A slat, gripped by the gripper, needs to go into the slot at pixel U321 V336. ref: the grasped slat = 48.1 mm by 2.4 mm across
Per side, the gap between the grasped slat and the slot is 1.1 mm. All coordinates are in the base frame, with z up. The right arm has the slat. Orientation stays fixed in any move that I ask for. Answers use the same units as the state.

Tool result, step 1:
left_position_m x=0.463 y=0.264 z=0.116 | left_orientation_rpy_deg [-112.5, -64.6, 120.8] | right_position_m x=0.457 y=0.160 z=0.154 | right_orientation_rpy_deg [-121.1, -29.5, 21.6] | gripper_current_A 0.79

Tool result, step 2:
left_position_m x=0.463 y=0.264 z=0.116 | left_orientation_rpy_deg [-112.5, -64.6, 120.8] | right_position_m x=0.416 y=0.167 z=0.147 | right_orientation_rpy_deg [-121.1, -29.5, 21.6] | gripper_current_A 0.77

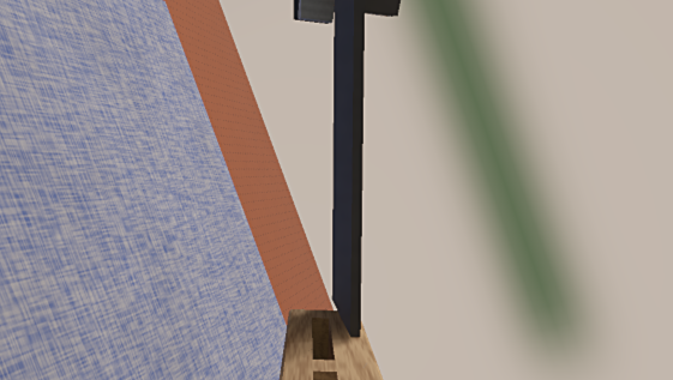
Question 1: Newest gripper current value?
0.77 A
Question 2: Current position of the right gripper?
x=0.416 y=0.167 z=0.147
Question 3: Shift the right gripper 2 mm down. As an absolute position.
x=0.416 y=0.167 z=0.145
